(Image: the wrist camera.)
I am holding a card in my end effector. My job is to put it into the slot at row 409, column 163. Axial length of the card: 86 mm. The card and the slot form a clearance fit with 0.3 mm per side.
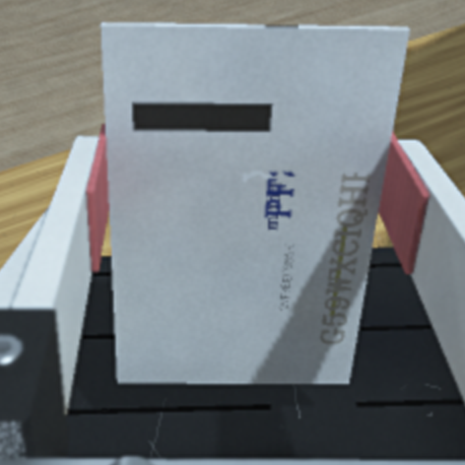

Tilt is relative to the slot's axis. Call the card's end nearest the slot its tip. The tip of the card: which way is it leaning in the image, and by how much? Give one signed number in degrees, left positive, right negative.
4°

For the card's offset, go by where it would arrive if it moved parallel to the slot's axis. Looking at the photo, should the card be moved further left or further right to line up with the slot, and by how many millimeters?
Further left, 17.3 mm

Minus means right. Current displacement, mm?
-17.3 mm

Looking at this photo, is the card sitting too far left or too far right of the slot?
It's sitting too far right.

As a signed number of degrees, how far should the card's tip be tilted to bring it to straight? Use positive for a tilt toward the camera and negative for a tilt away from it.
-11°

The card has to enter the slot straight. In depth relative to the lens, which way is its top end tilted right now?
Away from the lens

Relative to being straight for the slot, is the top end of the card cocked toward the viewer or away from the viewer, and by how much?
Away from the viewer, 11°

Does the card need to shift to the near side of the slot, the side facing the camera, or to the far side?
far

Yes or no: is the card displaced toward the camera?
Yes

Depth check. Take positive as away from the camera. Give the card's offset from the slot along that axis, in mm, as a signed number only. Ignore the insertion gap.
-4.7
